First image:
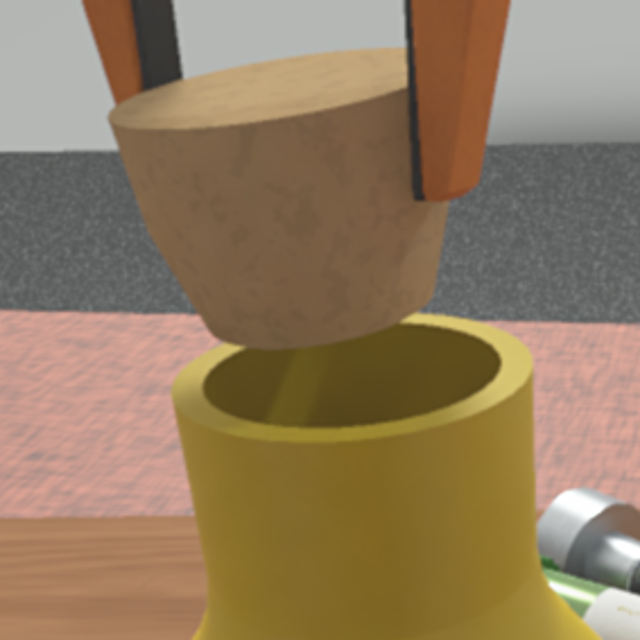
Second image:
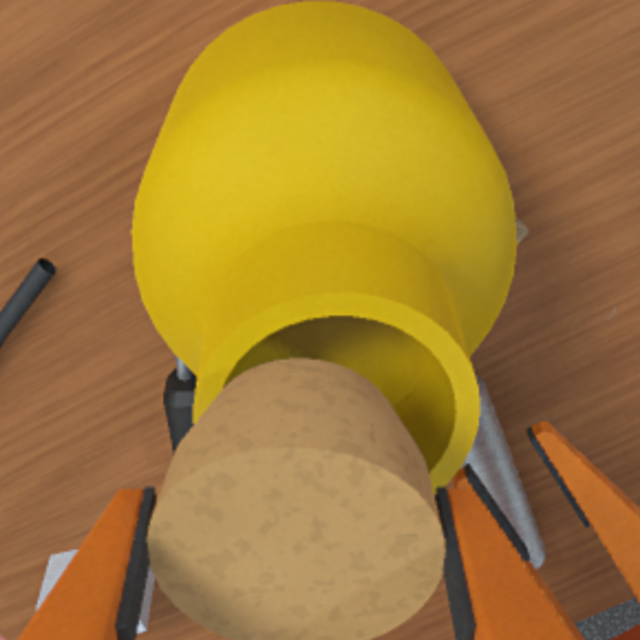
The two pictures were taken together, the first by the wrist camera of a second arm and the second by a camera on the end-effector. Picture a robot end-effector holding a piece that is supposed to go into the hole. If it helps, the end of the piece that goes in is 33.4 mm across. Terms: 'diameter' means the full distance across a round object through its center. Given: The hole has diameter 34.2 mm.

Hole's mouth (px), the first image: (352, 369)
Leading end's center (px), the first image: (320, 305)
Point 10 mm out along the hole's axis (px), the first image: (342, 280)
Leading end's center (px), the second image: (301, 437)
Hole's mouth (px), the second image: (337, 420)
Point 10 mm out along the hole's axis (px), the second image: (340, 463)
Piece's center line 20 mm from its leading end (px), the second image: (296, 542)
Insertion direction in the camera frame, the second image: [0.00, -0.50, 0.87]
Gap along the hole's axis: 6.3 mm
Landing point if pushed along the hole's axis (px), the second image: (301, 410)
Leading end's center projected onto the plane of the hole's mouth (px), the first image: (327, 358)
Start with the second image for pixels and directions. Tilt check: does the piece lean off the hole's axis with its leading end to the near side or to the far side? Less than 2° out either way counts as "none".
Near side
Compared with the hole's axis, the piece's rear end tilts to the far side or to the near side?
Far side
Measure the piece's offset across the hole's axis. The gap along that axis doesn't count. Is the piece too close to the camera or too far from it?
Too close
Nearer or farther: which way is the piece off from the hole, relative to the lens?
Nearer
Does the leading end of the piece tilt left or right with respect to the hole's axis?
Right
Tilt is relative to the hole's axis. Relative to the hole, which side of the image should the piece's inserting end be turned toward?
Left
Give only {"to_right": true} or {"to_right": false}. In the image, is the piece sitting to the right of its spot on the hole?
{"to_right": false}
